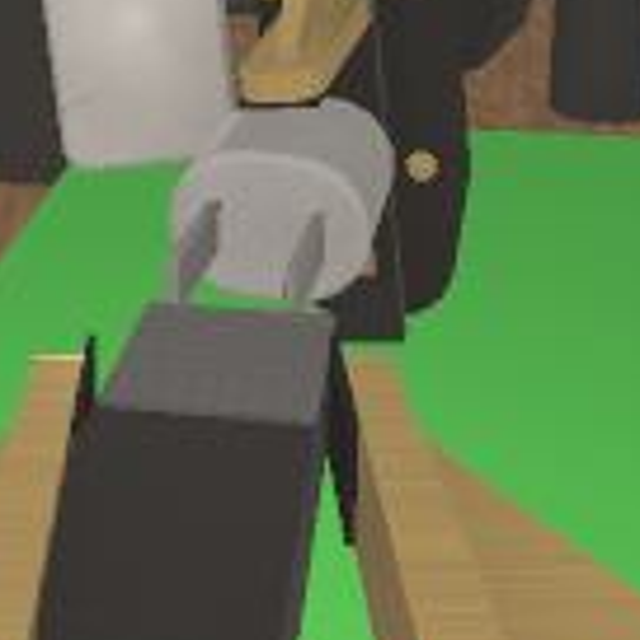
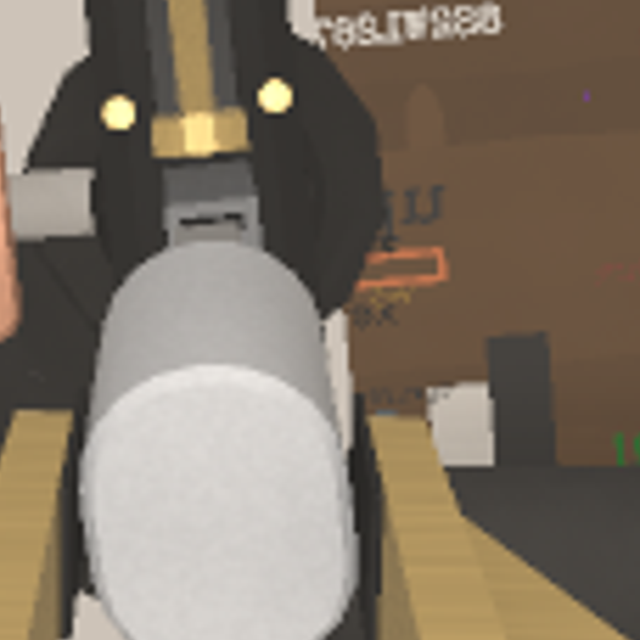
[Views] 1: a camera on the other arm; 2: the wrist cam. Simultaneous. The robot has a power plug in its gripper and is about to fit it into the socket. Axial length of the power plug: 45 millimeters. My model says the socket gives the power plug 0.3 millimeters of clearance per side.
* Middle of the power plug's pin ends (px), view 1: (229, 295)
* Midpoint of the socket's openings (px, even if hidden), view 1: (240, 355)
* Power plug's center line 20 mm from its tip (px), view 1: (268, 225)
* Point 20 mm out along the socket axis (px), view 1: (265, 275)
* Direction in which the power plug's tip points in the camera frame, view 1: [-0.26, 0.24, -0.93]
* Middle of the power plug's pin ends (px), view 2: (215, 290)
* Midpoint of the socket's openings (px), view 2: (219, 282)
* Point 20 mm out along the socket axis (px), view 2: (225, 342)
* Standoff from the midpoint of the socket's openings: 12.8 mm
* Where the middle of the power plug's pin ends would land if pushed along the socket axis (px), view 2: (212, 256)
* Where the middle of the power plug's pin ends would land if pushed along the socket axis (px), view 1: (209, 349)
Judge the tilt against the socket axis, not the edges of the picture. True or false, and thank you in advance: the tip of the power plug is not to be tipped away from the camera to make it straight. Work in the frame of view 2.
False
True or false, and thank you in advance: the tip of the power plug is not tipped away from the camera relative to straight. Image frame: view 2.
True
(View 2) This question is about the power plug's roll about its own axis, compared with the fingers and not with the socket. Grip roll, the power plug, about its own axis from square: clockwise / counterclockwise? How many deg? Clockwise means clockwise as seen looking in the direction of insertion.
8° counterclockwise
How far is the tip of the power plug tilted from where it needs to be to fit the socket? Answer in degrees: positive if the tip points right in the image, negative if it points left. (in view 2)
+2°
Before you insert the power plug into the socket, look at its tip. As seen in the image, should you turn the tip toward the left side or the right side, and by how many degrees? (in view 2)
The left side, 2 degrees
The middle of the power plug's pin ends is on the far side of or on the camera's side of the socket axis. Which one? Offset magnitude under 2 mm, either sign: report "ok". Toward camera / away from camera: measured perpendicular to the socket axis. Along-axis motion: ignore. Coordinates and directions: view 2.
Camera's side
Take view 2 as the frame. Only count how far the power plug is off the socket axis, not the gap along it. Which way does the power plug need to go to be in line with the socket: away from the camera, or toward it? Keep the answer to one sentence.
It needs to go away from the camera.
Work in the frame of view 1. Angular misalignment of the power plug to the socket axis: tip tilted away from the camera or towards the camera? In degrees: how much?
3° away
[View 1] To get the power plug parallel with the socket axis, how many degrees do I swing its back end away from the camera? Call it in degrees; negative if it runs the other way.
3
